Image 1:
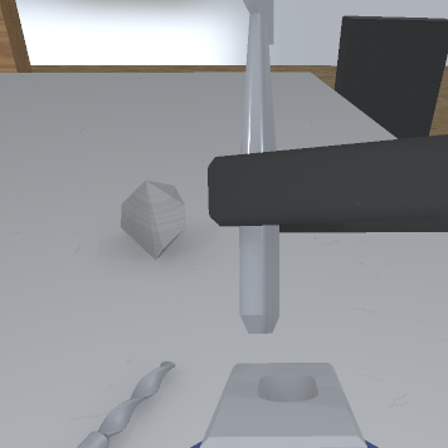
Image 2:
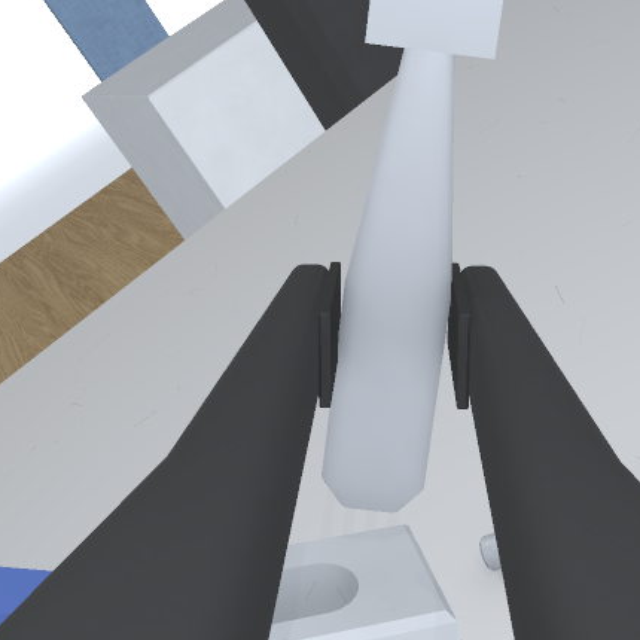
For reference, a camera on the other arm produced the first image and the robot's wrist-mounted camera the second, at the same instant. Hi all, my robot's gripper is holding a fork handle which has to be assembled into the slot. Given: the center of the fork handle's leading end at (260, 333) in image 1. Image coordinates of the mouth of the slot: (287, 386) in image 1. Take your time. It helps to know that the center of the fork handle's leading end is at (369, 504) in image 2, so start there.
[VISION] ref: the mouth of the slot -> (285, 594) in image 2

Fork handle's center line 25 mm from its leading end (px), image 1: (260, 223)
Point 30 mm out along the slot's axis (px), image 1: (286, 236)
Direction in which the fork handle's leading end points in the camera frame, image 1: [0.01, 1.00, 0.02]
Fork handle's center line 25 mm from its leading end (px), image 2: (389, 352)
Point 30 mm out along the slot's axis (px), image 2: (274, 405)
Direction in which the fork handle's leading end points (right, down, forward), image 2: [-0.12, 0.98, 0.17]
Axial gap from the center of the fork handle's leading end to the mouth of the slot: 8.5 mm
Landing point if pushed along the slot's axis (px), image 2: (371, 553)
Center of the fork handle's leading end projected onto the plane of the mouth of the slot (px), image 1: (261, 369)
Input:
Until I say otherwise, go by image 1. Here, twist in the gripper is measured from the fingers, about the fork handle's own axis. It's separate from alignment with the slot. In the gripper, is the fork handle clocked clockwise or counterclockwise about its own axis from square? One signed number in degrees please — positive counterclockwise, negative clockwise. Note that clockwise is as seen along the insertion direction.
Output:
1
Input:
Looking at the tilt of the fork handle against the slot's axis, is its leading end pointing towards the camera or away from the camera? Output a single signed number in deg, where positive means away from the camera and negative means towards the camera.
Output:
-9
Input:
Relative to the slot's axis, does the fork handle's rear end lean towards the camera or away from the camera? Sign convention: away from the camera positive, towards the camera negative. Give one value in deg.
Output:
9
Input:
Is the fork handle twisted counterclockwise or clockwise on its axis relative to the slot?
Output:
Clockwise
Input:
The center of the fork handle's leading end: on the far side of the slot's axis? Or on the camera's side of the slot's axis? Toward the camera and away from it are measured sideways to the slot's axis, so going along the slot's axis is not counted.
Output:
Far side
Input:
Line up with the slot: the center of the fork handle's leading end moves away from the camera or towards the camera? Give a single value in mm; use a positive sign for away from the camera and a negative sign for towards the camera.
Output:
-14.6
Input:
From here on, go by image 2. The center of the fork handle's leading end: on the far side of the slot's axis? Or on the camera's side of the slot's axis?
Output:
Far side
